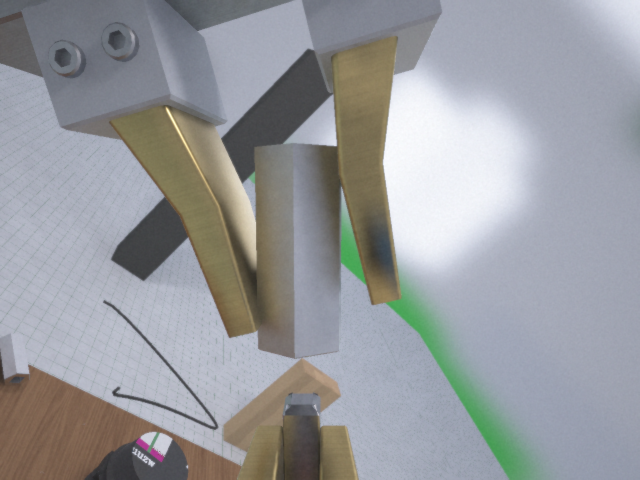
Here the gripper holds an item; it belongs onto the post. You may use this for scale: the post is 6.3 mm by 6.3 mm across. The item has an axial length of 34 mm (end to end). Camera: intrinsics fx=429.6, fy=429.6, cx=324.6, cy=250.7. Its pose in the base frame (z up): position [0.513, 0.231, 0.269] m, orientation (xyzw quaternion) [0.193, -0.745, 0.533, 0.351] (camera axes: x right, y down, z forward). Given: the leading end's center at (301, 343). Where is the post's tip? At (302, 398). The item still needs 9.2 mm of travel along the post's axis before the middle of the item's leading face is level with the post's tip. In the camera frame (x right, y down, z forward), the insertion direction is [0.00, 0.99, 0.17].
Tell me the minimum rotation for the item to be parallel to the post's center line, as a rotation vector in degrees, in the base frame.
[-3, 0, 3]
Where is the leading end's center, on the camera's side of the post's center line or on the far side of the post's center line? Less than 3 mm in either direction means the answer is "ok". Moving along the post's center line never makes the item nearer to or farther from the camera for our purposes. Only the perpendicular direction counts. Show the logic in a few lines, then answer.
Leading end at (301, 343), post at (302, 398)
Gap along the axis ≈ 9.2 mm
Pushed straight on, it lands at (301, 392)
Its miss has a component of 6.8 px away from the camera
Scale that way ≈ 2.82 px/mm
Offset = 6.8 / 2.82 = 2.4 mm
=> ok
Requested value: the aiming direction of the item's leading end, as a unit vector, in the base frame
[-0.69, 0.26, -0.67]
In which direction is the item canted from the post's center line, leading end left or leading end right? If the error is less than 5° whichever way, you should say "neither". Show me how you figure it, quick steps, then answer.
Leading end at (301, 343)
30 mm back along its center line: (300, 171)
If it were straight, that would be at (299, 171)
The difference has a component of 0.6 px right
At about 6.0 px/mm, that's 0.6 / 6.0 = 0.1 mm
Its rear end leans asin(0.1 / 30) = 0° that way
=> neither
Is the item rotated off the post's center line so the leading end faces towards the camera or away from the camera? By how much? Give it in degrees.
4° towards
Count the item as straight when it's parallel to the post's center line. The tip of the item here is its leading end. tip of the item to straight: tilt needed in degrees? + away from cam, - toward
+4°
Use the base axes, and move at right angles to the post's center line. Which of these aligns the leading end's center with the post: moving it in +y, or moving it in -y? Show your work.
Move right ≈ 0.1 mm, along [-0.69, 0.03, 0.72]
Move away from the camera ≈ -2.4 mm, along [-0.16, -0.98, -0.11]
y: 0.1 × 0.03 + -2.4 × -0.98 = 2.4 mm
=> +y
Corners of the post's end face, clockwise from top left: (288, 391), (317, 391), (316, 406), (286, 406)
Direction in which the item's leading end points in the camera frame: [0.00, 0.99, 0.11]
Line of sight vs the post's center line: 61°
